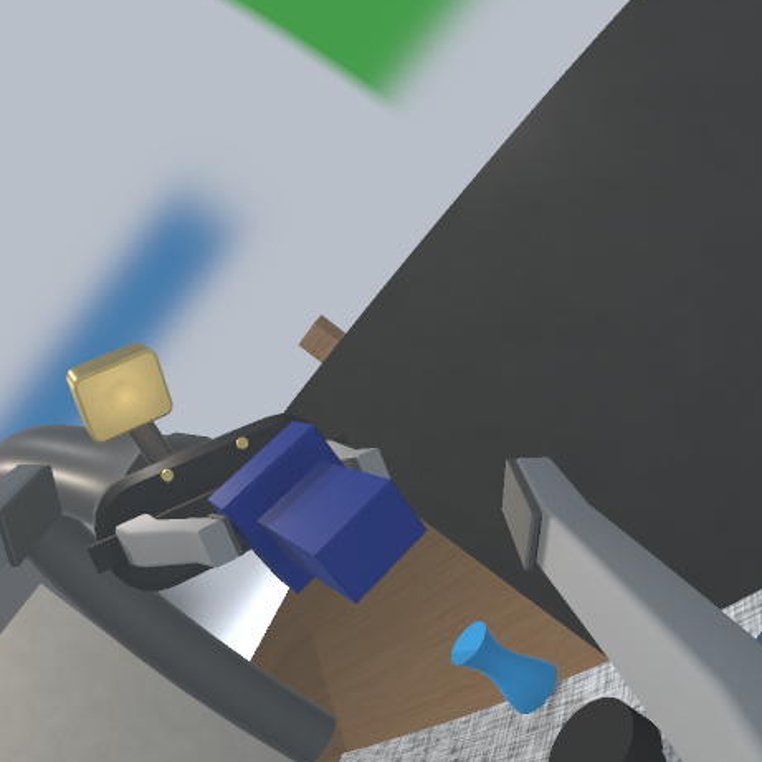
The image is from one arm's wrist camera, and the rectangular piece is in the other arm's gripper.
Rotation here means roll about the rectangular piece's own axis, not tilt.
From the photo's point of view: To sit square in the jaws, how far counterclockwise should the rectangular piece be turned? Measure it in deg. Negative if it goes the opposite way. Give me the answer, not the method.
-19.0

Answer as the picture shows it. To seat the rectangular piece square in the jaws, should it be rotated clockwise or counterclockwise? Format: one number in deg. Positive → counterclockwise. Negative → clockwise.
-19.0
